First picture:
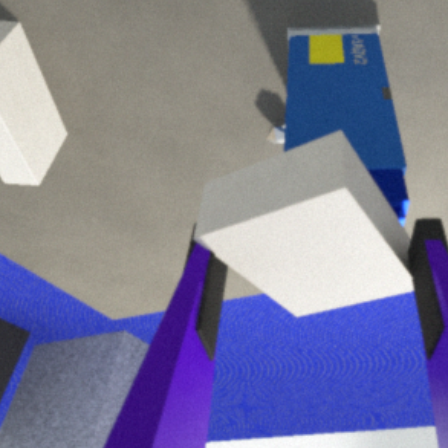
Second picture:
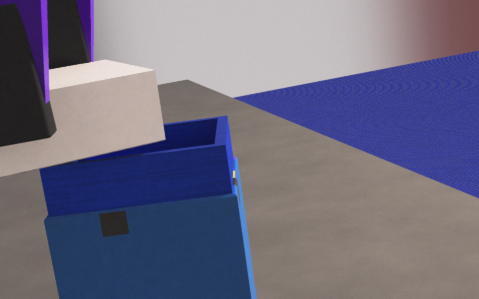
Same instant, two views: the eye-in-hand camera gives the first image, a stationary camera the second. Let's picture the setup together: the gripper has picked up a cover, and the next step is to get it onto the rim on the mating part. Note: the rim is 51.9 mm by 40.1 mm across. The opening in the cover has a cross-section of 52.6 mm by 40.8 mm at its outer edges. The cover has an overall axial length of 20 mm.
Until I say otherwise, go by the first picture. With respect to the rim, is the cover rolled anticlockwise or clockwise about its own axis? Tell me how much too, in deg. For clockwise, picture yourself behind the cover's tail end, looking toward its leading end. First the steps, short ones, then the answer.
Across its leading end, its midline runs from [257, 230] to [380, 190]
Matched to the rim, that would run from [246, 212] to [384, 210]
So it's rolled about 27° anticlockwise
=> anticlockwise, 27°
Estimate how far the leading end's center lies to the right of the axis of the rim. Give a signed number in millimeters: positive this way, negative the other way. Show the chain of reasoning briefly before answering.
Leading end at [315, 211], rim at [344, 246]
Gap along the axis ≈ 3.1 mm
Pushed straight on, it lands at [315, 203]
Its miss has a component of 27.0 px to the left
Scale that way ≈ 2.89 px/mm
Offset = 27.0 / 2.89 = 9.3 mm
=> -9.3
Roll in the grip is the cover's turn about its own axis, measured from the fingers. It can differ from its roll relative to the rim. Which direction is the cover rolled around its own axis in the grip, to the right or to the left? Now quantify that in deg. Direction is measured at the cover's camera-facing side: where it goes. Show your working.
Across its leading end, its midline runs from [257, 230] to [380, 190]
Square in the fingers, that would run from [246, 212] to [384, 210]
So it's rolled about 27° to the left
=> left, 27°
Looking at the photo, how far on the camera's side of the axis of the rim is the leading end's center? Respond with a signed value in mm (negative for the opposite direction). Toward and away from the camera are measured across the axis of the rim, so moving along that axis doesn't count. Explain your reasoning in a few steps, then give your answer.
The first picture: leading end at [315, 211], rim at [344, 246]
The second picture: leading end at [46, 149], rim at [140, 140]
Let g be the gap along the axis, d the offset away from the first picture's camera, and s the offset to the right in the first picture
s ≈ -9.4 mm
In the first picture it looks -11.5 mm out along the axis: 0.84 g + 0.54 d + 0.02 s = -11.5
In the second picture it looks -26.7 mm across the axis (right is positive): 0.99 d + 0.11 s = -26.7
Solving: g = 3.2 mm, d = -25.9 mm
=> 25.9
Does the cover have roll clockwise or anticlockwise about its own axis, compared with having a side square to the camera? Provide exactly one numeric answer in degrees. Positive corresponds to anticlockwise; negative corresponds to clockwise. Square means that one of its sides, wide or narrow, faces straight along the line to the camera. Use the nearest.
27
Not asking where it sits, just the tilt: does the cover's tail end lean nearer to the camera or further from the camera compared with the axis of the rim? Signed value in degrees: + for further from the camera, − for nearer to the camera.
0
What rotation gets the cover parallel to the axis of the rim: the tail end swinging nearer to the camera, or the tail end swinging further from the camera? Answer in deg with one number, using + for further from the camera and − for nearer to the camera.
0
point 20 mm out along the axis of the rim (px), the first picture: [347, 296]
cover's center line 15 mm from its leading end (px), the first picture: [315, 251]
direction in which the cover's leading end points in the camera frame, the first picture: [0.01, -0.75, 0.66]
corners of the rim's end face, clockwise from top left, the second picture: [68, 136], [227, 115], [225, 144], [39, 168]
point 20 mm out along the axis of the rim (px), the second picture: [129, 74]
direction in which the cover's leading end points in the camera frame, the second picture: [0.12, 0.96, 0.24]
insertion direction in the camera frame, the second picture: [0.13, 0.96, 0.24]
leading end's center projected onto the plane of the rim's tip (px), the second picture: [48, 159]
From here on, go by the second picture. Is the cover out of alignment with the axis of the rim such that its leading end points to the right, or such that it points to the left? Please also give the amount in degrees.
0°
